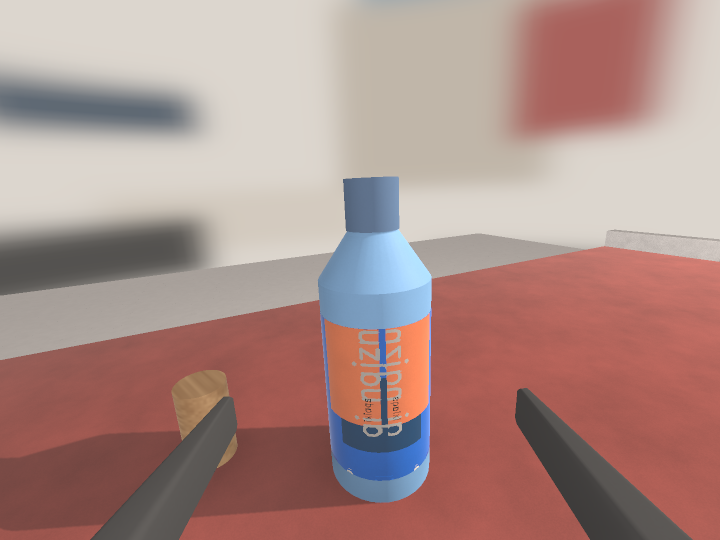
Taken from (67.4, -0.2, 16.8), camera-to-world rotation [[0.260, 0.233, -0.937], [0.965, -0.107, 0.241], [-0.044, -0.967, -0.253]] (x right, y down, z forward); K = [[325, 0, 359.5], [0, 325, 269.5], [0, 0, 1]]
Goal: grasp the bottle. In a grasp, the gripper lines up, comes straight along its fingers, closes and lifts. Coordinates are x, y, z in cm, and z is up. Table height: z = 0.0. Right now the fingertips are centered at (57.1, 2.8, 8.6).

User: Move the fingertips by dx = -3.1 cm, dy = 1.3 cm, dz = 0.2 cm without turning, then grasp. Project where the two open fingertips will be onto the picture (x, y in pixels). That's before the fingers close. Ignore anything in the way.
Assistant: (268, 361) and (492, 354)

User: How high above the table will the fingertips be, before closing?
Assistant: 8.8 cm

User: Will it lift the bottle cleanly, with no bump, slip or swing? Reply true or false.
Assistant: false

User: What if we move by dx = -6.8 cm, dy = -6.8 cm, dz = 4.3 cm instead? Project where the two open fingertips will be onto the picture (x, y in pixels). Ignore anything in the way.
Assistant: (92, 279) and (306, 271)

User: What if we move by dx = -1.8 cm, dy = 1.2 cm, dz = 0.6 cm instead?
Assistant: (267, 368) and (512, 360)
